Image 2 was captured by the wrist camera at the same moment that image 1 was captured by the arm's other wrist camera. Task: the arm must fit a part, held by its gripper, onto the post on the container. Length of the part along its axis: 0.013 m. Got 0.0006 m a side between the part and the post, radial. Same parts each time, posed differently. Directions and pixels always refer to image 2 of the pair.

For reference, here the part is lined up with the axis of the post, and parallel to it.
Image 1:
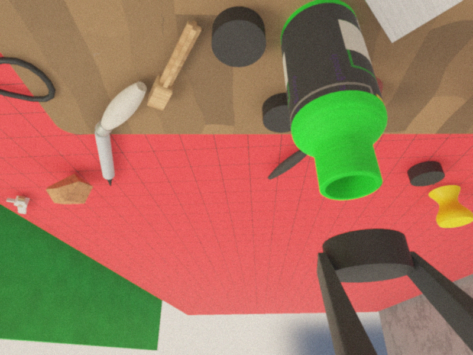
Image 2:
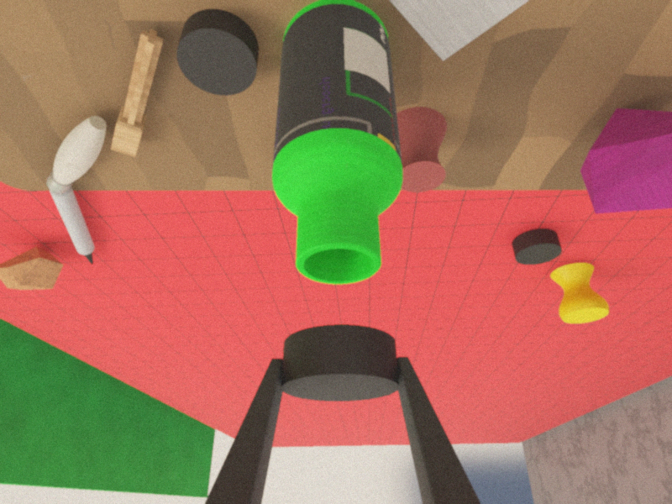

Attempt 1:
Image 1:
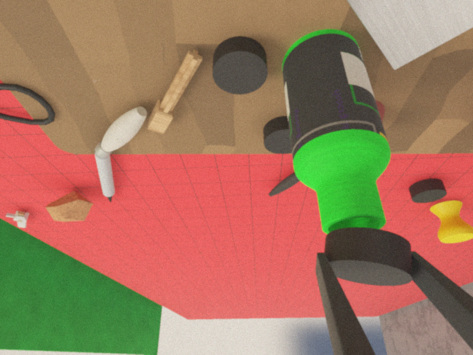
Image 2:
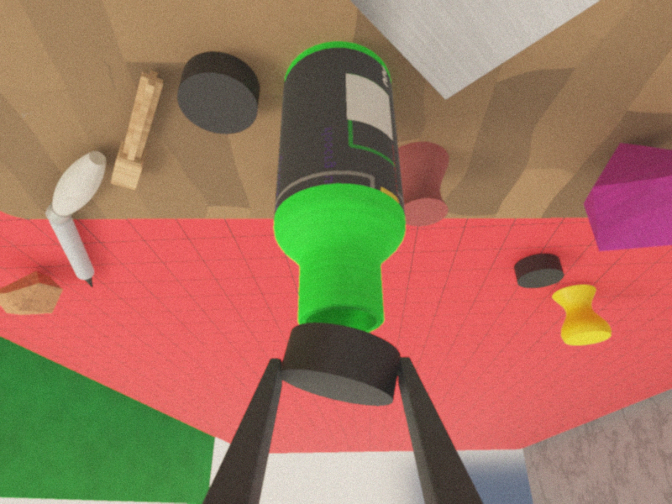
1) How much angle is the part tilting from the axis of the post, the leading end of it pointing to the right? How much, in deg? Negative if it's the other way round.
13
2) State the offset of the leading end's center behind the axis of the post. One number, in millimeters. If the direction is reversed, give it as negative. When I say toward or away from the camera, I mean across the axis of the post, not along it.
-7.5
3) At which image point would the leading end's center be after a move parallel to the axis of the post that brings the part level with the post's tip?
(344, 313)

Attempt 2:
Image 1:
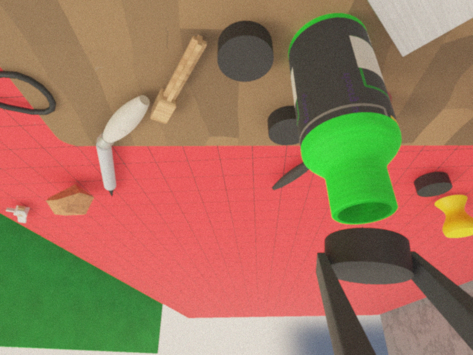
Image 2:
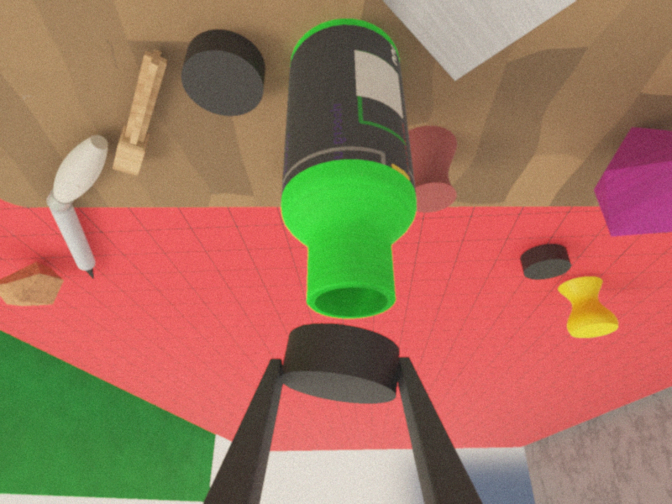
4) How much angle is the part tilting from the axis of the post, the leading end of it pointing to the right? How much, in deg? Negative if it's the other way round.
9
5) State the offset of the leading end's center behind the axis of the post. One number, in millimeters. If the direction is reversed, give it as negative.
-0.5
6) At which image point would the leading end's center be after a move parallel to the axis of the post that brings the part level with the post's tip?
(343, 302)
